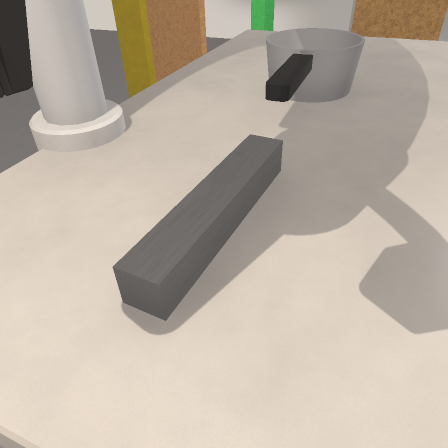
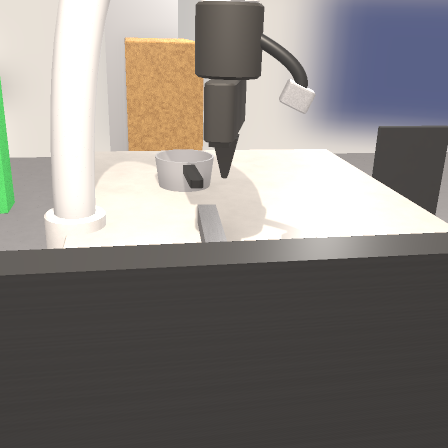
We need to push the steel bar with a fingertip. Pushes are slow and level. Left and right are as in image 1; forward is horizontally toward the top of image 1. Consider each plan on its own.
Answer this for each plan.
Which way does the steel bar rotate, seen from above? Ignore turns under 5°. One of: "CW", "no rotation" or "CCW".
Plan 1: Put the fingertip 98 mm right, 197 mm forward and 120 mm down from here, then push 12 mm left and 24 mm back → no rotation
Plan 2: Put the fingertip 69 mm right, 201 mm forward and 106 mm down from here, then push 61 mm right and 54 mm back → CW
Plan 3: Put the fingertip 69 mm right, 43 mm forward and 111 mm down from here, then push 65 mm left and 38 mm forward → CW
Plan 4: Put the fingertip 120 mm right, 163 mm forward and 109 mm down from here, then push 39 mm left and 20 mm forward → CCW
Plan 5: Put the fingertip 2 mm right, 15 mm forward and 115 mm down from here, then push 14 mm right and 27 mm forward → no rotation
